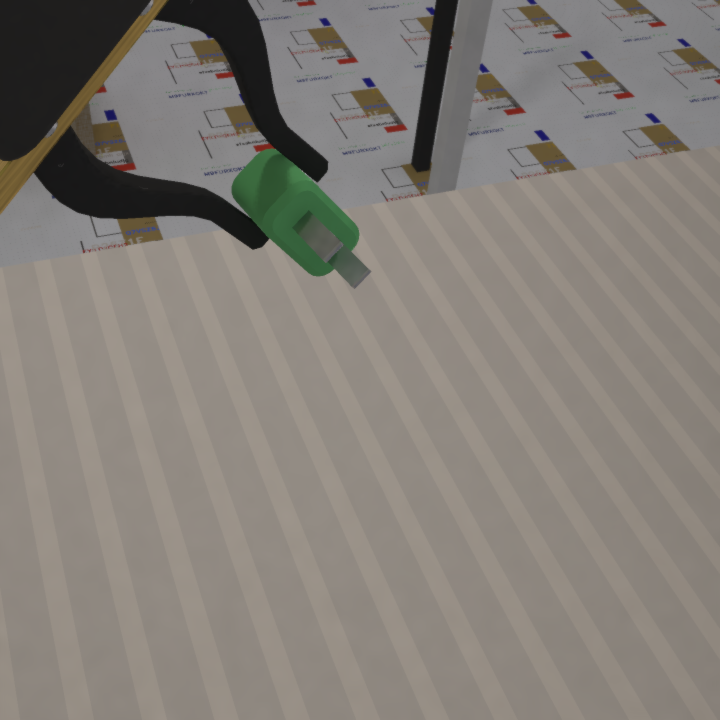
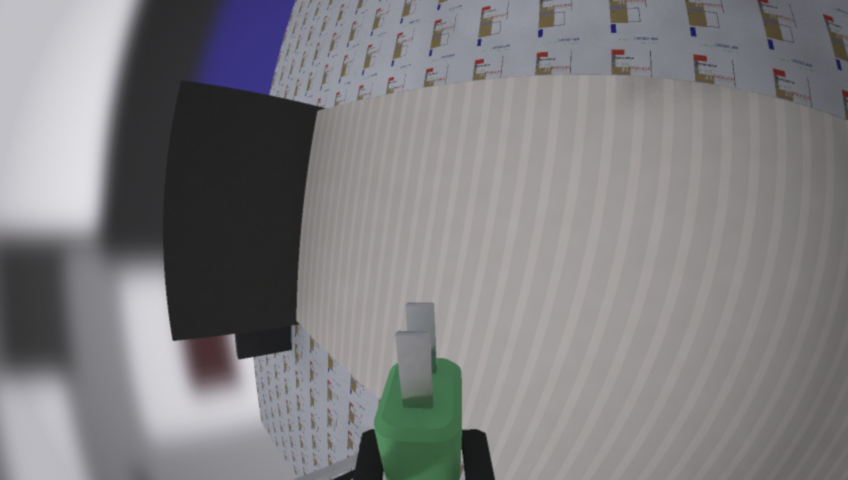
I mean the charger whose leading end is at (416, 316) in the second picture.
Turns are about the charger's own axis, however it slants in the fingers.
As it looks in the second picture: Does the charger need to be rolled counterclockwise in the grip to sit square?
yes
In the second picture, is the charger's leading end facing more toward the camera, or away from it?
toward
